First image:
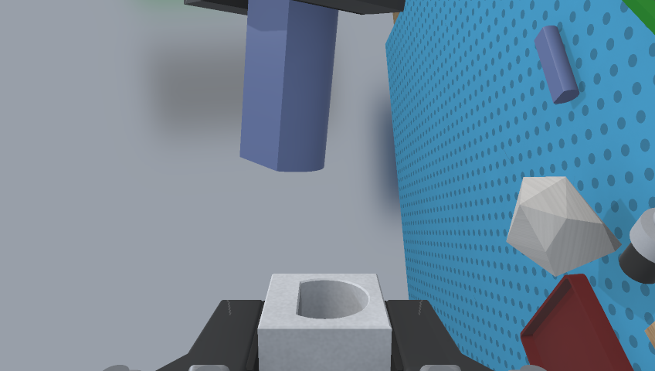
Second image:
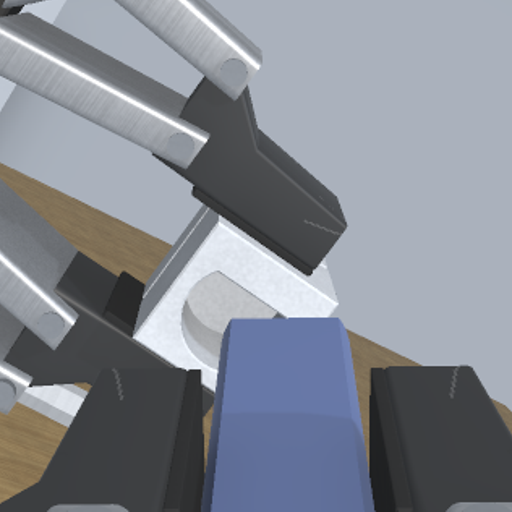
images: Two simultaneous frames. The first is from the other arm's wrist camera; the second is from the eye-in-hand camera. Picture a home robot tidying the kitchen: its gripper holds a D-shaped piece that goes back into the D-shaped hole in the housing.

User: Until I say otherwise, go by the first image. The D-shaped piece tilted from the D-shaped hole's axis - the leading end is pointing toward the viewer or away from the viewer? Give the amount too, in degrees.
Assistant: 0.1° toward
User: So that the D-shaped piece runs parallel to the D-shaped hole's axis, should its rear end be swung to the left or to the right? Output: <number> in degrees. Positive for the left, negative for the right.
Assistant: 5.2
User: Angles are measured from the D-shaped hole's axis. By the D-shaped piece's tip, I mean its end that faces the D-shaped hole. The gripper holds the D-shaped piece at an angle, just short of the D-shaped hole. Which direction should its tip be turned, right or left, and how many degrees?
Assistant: Right, 5.2 degrees
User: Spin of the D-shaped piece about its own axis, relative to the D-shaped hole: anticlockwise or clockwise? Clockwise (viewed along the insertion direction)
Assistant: Anticlockwise
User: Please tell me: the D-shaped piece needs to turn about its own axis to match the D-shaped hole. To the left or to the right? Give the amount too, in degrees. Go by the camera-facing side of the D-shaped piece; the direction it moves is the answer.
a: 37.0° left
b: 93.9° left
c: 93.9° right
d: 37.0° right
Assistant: a
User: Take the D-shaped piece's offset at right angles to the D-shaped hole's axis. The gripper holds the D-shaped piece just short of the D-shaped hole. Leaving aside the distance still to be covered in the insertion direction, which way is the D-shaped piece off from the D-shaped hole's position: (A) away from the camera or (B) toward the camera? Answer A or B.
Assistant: A
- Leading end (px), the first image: [279, 162]
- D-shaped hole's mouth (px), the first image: [324, 296]
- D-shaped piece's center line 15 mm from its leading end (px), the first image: [285, 87]
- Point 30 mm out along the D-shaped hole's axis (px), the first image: [324, 156]
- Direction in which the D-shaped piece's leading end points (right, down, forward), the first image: [-0.09, 0.97, 0.21]
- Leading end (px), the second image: [285, 352]
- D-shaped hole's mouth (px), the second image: [235, 322]
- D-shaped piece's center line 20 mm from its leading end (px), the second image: [286, 429]
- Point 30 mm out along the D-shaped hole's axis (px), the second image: [236, 400]
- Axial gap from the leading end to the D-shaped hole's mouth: 28 mm
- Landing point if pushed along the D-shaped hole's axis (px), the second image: [276, 285]
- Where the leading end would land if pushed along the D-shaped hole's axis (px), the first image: [282, 292]
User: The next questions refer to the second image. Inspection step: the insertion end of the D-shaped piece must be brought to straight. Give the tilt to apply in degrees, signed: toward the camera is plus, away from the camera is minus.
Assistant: -4.2°
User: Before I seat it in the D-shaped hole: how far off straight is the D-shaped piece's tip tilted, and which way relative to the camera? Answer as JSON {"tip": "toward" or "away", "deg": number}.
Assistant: {"tip": "toward", "deg": 4.2}
